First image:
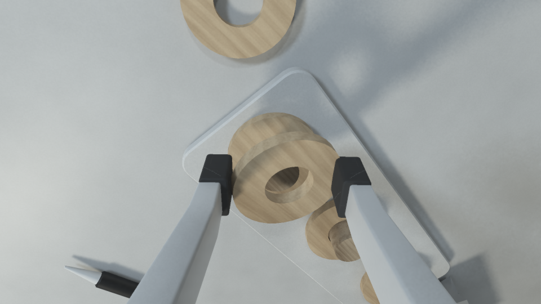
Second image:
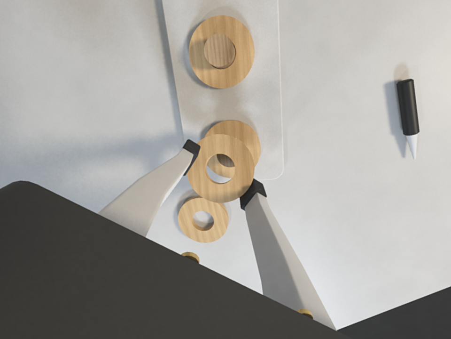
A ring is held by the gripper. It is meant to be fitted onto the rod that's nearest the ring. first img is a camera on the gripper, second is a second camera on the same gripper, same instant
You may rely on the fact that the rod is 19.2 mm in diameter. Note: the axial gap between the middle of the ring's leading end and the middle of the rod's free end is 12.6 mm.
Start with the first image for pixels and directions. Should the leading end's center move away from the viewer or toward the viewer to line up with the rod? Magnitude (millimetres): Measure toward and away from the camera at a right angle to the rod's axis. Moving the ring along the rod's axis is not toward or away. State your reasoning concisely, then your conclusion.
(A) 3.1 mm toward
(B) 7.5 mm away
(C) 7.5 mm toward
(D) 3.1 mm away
The first image: leading end at x=285, y=176, rod at x=278, y=174
The second image: leading end at x=221, y=168, rod at x=229, y=154
Let g be the gap along the axis, d the offset away from the first image's camera, and s the offset to the right in the first image
s ≈ 2.6 mm
In the first image it looks 1.3 mm out along the axis: 0.59 g + 0.81 d - 0.01 s = 1.3
In the second image it looks 10.5 mm out along the axis: 0.27 g - 0.96 d - 0.01 s = 10.5
Solving: g = 12.5 mm, d = -7.5 mm
Answer: B
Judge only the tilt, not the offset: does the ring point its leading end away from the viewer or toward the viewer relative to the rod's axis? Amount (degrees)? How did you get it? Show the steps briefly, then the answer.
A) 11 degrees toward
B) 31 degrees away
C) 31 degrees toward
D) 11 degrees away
If it were straight, the ring would be seen about 36° from end-on
It's seen about 47° from end-on
Its tail end leans 47 - 36 = 11° away from the viewer, so its leading end points toward the viewer
Answer: A
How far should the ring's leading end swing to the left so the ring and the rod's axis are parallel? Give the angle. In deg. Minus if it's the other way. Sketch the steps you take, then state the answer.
Leading end at x=285, y=176
10 mm back along its center line: x=292, y=193
If it were straight, that would be at x=289, y=191
The difference has a component of 2.4 px to the right
At about 2.59 px/mm, that's 2.4 / 2.59 = 0.9 mm
Its tail end leans asin(0.9 / 10) = 5° that way, so its leading end points to the left
Answer: -5
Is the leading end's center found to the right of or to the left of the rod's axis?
right
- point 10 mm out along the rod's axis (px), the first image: x=282, y=187
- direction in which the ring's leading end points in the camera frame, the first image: [-0.26, -0.63, 0.74]
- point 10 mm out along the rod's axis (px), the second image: x=228, y=158
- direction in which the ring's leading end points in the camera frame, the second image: [0.13, -0.11, 0.99]
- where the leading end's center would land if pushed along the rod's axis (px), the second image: x=223, y=162
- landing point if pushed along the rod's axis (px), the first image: x=280, y=160
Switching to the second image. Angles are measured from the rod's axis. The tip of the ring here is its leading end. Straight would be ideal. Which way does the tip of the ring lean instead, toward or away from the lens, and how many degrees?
Away from the lens, 10°
